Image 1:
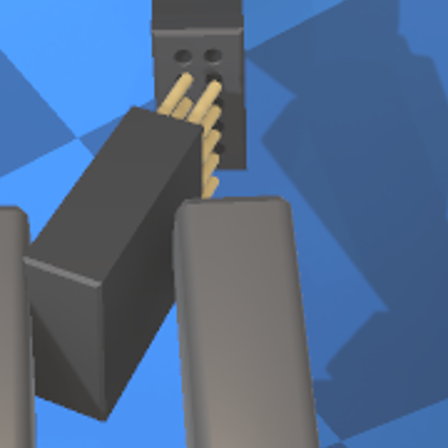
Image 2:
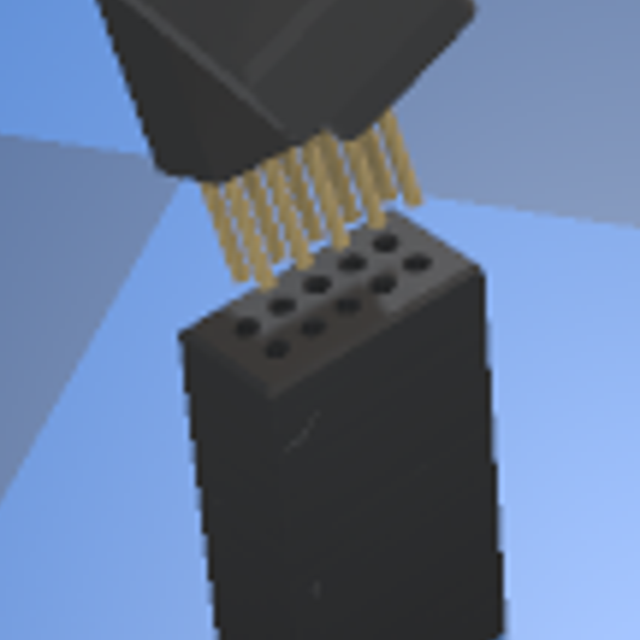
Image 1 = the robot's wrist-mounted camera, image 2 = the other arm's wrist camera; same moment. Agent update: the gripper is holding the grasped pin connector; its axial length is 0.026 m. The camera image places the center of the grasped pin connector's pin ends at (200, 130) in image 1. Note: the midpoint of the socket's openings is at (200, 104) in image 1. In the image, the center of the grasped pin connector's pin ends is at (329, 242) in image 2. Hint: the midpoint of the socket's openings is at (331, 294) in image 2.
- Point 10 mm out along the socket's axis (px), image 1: (201, 182)
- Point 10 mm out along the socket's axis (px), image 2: (318, 153)
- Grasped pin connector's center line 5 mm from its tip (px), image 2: (301, 160)
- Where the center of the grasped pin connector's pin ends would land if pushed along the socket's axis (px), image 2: (334, 293)
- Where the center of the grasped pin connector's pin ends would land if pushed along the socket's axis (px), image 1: (200, 103)
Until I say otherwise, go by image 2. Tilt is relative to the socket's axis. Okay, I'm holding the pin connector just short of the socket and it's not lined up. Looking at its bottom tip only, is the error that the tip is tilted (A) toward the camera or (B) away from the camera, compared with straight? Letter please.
A
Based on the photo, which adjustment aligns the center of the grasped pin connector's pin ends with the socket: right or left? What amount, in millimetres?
Left, 0.1 mm
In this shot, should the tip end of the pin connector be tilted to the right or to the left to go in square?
It should be tilted to the left.
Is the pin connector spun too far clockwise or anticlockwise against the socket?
clockwise
